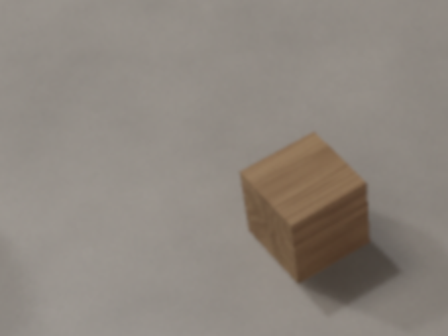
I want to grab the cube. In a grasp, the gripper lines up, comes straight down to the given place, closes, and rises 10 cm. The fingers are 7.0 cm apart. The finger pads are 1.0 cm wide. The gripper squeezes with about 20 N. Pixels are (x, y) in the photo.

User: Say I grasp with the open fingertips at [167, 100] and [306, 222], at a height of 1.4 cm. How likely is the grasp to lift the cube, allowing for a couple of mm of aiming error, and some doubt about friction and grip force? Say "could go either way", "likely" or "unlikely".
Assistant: unlikely
